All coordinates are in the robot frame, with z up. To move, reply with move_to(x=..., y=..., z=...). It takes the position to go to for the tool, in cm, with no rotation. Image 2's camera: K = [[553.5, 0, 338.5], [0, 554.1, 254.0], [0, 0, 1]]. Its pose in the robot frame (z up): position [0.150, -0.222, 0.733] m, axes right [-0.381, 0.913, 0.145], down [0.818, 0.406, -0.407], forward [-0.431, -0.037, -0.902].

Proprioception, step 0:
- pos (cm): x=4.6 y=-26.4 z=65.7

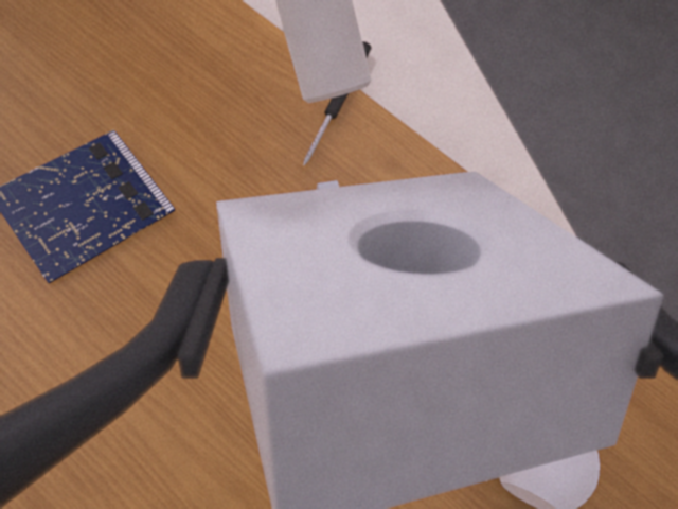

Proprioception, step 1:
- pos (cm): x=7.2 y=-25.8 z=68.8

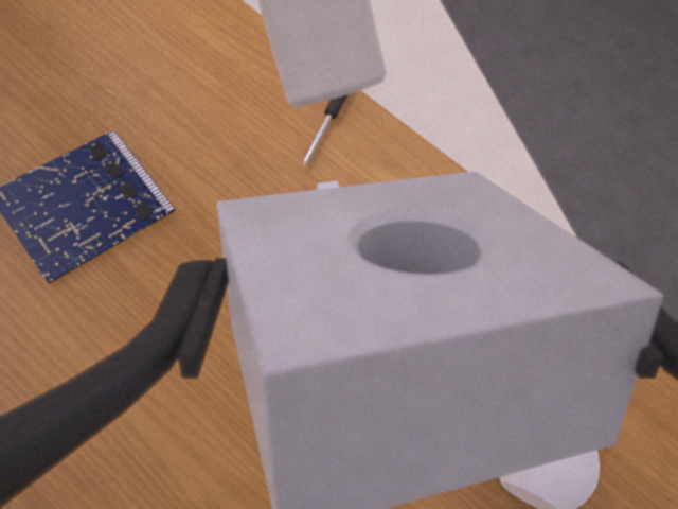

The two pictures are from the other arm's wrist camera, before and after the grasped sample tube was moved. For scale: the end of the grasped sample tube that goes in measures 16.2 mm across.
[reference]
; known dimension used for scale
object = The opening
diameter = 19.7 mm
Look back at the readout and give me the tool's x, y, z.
x=7.2 y=-25.8 z=68.8
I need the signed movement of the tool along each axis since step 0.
x=2.6 y=0.6 z=3.1
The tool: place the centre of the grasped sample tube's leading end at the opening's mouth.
move_to(x=8.6, y=-23.7, z=68.0)
